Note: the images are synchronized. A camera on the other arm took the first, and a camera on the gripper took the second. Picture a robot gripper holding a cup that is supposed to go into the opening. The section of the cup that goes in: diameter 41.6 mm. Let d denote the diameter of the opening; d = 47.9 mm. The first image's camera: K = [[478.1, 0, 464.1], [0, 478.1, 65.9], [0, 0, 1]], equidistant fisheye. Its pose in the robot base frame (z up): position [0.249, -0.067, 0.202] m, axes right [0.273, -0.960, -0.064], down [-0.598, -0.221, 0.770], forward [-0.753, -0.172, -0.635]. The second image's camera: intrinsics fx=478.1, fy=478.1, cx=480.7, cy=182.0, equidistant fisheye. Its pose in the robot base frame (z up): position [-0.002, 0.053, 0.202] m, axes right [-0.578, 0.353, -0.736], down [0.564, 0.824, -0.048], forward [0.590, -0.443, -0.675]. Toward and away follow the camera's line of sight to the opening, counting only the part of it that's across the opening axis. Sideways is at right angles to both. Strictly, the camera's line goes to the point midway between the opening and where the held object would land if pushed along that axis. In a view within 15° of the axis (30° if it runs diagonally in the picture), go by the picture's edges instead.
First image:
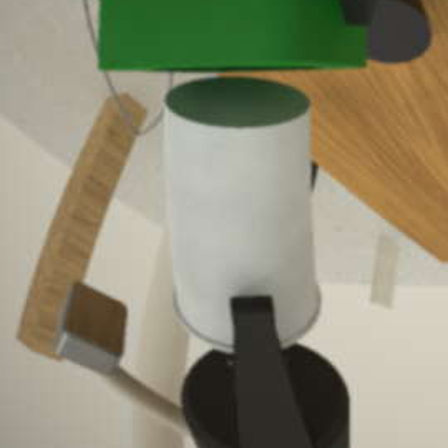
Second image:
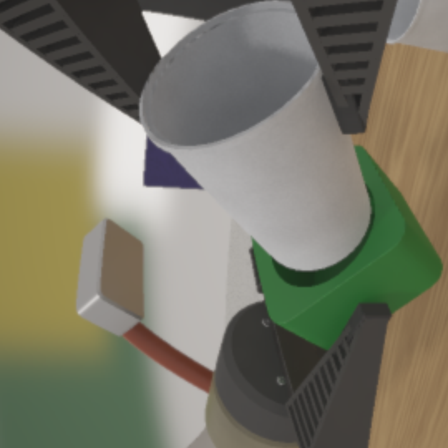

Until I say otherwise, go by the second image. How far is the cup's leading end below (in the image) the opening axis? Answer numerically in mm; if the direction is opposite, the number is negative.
-1.8
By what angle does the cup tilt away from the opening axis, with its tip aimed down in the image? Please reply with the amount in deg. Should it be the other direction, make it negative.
+9
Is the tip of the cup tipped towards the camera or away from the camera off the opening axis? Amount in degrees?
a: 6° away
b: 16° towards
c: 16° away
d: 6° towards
c
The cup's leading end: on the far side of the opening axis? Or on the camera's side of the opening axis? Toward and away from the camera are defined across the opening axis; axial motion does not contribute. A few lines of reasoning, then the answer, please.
The second image: tip at (314, 216), opening at (320, 228)
The first image: tip at (237, 98), opening at (238, 69)
Let g be the gap along the axis, d the offset away from the second image's camera, and s the offset downward in the second image
s ≈ -1.8 mm
In the second image it looks 4.2 mm out along the axis: 0.76 g + 0.65 d = 4.2
In the first image it looks 8.0 mm out along the axis: 1.0 g - 0.02 d - 0.02 s = 8.0
Solving: g = 7.9 mm, d = -2.8 mm
Answer: camera's side
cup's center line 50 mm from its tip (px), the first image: (242, 246)
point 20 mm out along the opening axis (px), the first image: (241, 143)
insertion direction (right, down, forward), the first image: [-0.03, -1.00, 0.02]
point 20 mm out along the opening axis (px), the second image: (287, 199)
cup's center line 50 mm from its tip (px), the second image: (261, 125)
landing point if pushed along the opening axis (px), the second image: (326, 227)
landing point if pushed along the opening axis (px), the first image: (236, 69)
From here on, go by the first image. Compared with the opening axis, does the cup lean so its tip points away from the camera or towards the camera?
towards
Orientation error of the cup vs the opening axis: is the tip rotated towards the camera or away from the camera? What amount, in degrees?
towards, 18°
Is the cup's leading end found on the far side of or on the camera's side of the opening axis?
far side
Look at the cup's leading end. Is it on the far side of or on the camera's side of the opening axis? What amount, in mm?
far side, 3.2 mm
